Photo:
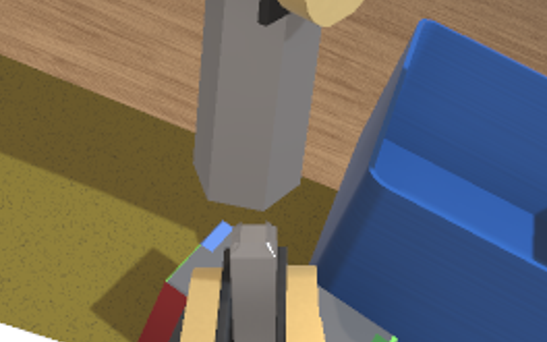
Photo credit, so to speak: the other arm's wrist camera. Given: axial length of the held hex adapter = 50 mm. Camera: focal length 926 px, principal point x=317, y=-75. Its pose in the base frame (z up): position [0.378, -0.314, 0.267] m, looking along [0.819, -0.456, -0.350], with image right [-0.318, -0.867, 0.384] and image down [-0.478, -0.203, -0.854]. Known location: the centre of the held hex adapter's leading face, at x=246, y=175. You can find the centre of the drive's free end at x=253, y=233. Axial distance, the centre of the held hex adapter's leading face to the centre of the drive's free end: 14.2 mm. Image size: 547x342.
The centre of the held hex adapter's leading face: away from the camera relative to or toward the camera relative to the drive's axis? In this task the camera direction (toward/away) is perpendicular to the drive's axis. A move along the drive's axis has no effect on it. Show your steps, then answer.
Leading end at x=246, y=175, drive at x=253, y=233
Gap along the axis ≈ 14.2 mm
Pushed straight on, it lands at x=249, y=264
Its miss has a component of 30.7 px toward the camera
Scale that way ≈ 5.13 px/mm
Offset = 30.7 / 5.13 = 6.0 mm
Answer: Toward
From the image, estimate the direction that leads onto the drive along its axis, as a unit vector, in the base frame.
[-0.14, -0.36, -0.92]
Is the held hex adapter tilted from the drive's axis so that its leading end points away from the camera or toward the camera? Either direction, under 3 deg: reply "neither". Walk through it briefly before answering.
Leading end at x=246, y=175
20 mm back along its center line: x=260, y=41
If it were straight, that would be at x=240, y=35
The difference has a component of 5.2 px toward the camera
At about 4.1 px/mm, that's 5.2 / 4.1 = 1.3 mm
Its tail end leans asin(1.3 / 20) = 4° that way, so its leading end points away from the camera
Answer: Away
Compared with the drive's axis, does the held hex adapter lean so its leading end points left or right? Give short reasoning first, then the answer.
Leading end at x=246, y=175
20 mm back along its center line: x=260, y=41
If it were straight, that would be at x=240, y=35
The difference has a component of 19.7 px right
At about 8.51 px/mm, that's 19.7 / 8.51 = 2.3 mm
Its tail end leans asin(2.3 / 20) = 7° that way, so its leading end points left
Answer: Left
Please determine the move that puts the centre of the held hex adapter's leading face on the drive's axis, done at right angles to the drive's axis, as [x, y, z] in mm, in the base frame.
[5.6, -2.2, 0.0]
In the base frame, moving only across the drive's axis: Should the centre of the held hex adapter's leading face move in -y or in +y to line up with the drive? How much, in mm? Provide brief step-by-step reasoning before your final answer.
Move right ≈ 0.6 mm, along [-0.23, -0.89, 0.39]
Move away from the camera ≈ 6.0 mm, along [0.96, -0.27, -0.04]
y: 0.6 × -0.89 + 6.0 × -0.27 = -2.2 mm
Answer: -y, 2.2 mm
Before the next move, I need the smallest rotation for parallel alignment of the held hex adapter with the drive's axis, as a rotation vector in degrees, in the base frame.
[-6, 5, -1]
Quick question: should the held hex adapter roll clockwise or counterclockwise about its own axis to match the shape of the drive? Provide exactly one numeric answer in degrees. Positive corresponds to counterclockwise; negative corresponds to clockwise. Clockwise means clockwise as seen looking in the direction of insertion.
10
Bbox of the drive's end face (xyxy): [233, 220, 272, 246]
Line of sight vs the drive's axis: 50 deg
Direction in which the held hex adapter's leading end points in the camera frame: [-0.12, 0.90, 0.42]
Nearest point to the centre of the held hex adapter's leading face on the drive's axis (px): x=250, y=147
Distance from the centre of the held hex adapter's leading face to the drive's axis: 6.0 mm
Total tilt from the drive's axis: 8 deg
